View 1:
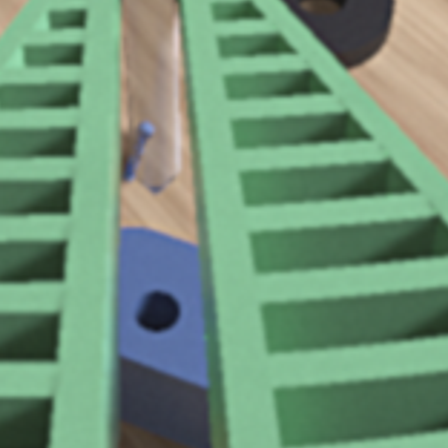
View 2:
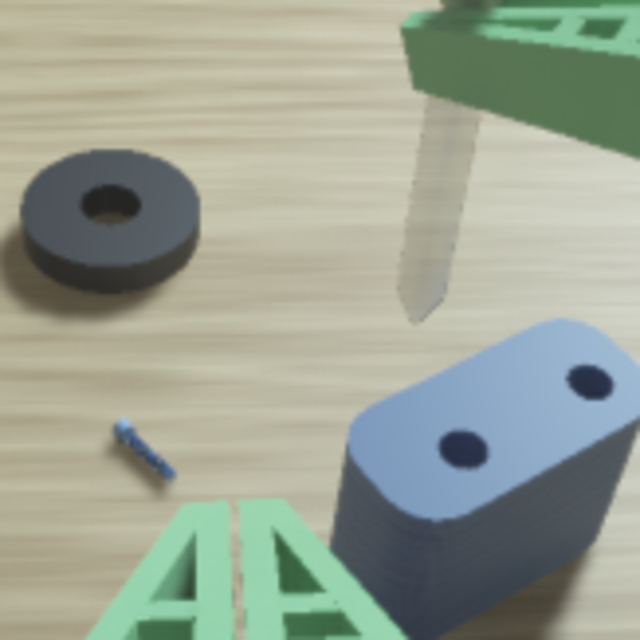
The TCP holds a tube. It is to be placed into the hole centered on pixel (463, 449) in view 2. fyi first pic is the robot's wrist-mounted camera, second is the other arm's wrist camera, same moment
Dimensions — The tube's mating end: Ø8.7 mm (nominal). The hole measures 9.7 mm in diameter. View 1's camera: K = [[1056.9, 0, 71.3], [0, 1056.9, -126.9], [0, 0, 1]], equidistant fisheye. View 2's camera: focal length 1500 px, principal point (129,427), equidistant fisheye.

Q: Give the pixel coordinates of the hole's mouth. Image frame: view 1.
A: (157,311)
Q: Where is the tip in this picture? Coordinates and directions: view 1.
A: (156,189)
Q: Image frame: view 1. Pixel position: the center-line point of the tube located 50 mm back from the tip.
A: (149,19)
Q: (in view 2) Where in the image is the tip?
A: (414,320)
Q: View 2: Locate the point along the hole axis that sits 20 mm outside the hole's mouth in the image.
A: (482,375)
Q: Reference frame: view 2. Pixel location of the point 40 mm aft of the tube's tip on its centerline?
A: (448,139)
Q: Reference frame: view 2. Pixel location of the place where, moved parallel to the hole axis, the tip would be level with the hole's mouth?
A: (396,414)
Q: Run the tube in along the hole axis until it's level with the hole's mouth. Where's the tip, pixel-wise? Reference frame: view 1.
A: (158,250)
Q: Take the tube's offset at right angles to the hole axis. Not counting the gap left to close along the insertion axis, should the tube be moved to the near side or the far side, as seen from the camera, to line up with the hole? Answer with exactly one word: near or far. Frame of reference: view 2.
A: near
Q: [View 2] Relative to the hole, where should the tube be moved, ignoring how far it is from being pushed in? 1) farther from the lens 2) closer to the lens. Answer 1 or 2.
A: 2
